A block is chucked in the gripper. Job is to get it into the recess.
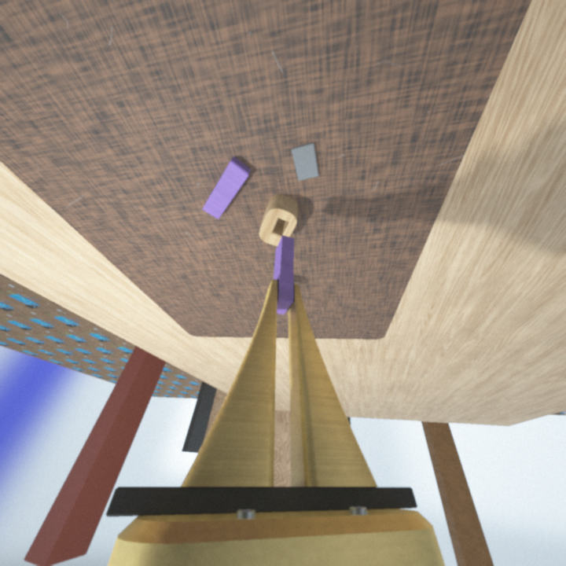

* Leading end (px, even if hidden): (284, 243)
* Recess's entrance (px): (280, 228)
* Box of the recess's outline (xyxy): [271, 218, 289, 236]
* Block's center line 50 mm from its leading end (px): (282, 298)
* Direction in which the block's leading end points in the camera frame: [0.04, -0.80, 0.60]
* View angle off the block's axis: 43 deg
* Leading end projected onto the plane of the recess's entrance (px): (287, 219)
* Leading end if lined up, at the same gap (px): (276, 252)
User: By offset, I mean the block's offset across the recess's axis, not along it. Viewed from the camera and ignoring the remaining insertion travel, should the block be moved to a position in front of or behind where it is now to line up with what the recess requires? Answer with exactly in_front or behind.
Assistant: behind
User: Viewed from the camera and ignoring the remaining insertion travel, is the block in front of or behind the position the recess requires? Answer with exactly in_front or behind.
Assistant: in_front
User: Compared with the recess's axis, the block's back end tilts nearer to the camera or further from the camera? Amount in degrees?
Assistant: Further, 1 deg
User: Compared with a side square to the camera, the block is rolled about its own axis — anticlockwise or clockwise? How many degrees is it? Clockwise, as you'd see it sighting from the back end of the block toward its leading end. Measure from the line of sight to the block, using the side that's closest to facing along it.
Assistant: Clockwise, 17 deg
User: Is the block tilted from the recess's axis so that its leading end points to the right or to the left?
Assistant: Left
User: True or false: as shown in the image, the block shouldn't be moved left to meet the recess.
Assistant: False
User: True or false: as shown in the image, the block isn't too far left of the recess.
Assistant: True
